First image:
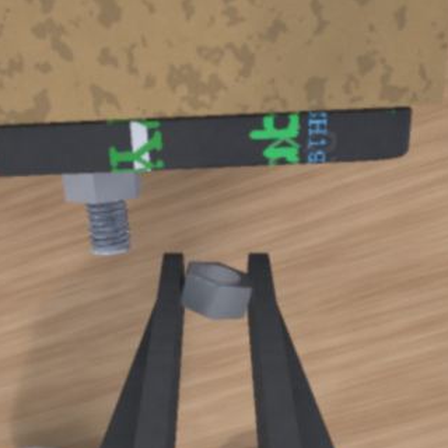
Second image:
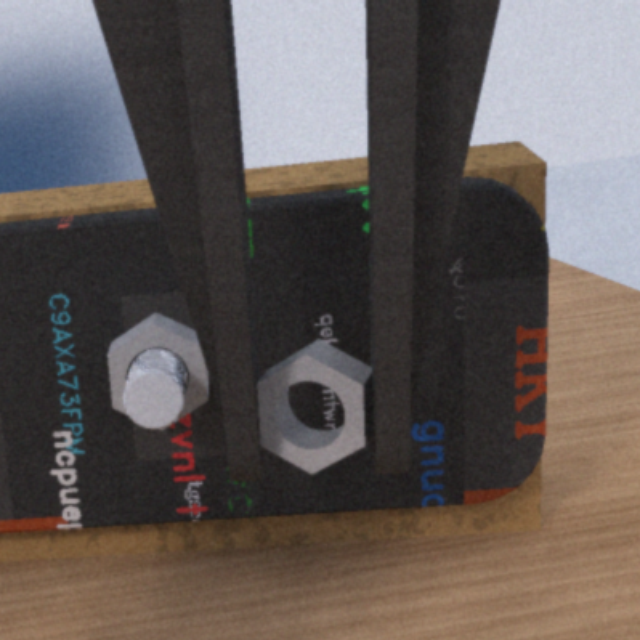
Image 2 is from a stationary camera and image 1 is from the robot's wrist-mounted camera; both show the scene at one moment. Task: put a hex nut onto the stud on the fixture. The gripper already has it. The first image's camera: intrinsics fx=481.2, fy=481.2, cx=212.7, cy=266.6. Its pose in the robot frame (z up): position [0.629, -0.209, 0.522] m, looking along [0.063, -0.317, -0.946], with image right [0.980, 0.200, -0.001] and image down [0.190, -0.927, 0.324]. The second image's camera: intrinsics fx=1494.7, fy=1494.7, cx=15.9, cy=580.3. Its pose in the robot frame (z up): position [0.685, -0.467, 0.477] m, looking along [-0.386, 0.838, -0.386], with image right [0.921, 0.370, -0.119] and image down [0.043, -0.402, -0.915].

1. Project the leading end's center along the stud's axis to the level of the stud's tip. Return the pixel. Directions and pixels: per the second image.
[319, 384]
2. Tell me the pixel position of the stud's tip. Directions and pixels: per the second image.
[153, 400]
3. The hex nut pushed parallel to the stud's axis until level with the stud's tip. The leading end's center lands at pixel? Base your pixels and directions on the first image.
[218, 245]
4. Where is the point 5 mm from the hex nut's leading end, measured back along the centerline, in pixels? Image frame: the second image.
[314, 408]
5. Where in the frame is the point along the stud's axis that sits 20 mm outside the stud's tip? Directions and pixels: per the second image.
[146, 439]
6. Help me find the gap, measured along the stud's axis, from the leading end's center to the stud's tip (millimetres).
7.3 mm
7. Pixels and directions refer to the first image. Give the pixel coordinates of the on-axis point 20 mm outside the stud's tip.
[120, 323]
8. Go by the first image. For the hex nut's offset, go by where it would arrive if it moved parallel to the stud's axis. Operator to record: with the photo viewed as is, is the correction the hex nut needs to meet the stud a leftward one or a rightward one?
Leftward
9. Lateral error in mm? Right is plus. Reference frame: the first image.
25.9 mm
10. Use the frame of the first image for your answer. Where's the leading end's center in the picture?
[219, 273]
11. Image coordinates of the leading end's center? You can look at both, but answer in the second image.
[322, 397]
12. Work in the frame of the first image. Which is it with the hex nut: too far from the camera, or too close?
Too close to the camera, 3.6 mm.
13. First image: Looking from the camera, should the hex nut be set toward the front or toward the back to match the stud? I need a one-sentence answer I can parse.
It should be set toward the back.
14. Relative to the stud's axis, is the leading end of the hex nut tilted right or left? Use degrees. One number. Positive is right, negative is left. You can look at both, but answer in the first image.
+15.3
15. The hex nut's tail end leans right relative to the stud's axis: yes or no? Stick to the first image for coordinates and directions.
no
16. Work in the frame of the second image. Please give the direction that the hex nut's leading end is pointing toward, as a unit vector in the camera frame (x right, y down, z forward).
[0.39, -0.41, 0.82]
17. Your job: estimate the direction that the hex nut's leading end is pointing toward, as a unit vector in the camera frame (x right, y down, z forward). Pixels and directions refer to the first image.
[0.23, -0.92, -0.32]
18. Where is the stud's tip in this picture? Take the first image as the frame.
[111, 248]
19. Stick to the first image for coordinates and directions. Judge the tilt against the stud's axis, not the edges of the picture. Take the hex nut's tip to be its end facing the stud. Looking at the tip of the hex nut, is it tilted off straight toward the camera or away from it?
Toward
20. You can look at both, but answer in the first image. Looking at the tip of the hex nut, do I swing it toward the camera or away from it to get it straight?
Away
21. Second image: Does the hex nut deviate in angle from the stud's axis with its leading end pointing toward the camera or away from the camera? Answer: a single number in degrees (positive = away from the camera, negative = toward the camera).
-1.7
